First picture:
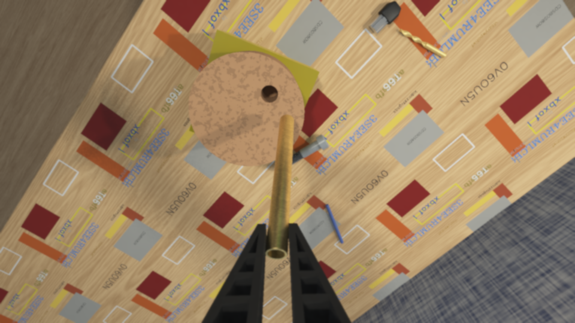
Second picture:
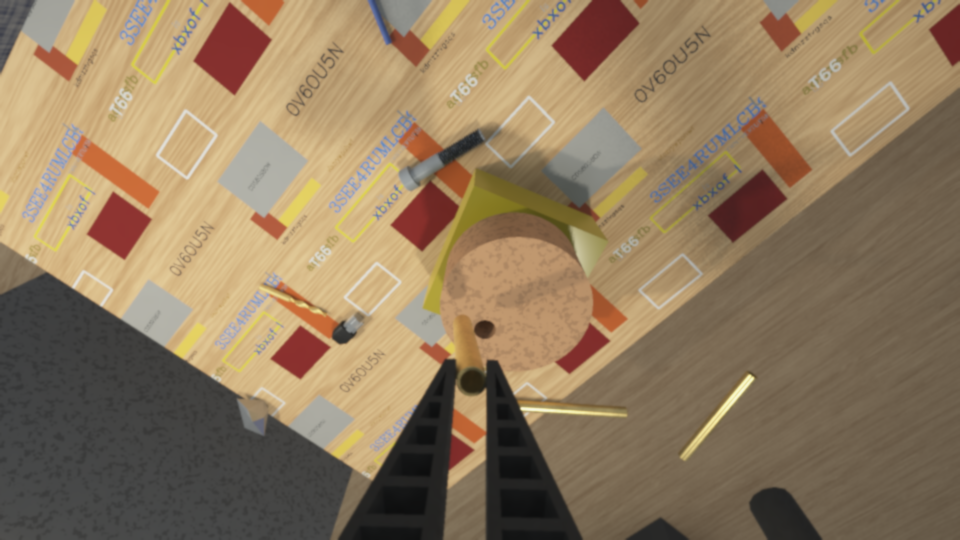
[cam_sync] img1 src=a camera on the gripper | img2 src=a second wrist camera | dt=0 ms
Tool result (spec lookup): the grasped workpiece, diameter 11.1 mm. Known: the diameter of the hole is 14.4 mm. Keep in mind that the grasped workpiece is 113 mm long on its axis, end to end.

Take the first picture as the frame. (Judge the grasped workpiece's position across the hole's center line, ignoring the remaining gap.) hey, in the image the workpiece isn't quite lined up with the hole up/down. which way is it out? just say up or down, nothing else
down
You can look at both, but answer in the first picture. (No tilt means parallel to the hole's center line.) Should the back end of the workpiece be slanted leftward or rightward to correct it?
It should be slanted rightward.
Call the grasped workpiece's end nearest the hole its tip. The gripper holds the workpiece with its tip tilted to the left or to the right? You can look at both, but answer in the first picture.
The tip is tilted to the right.
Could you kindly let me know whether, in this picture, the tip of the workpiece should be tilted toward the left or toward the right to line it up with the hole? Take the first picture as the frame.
The tip should be tilted toward the left.
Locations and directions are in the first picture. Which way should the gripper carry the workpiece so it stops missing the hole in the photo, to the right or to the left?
It should carry it to the left.
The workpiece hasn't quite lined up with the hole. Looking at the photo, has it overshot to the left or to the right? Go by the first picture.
It has overshot to the right.
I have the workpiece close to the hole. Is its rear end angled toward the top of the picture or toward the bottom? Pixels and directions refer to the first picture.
Bottom
